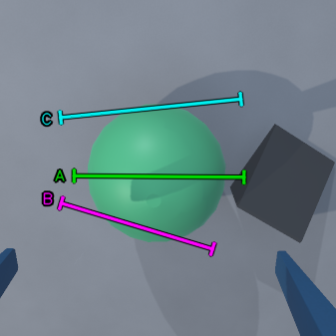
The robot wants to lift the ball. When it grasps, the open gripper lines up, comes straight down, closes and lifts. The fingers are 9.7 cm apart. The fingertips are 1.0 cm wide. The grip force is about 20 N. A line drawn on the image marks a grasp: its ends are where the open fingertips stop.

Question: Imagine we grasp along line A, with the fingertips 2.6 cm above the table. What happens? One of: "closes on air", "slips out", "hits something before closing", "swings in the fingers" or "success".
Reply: success
